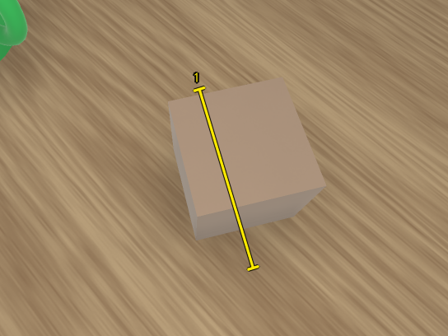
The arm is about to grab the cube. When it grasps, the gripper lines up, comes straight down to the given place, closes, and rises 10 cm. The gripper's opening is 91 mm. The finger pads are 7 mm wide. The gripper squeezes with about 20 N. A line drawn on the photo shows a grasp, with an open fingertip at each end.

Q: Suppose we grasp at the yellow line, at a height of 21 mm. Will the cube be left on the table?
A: No.
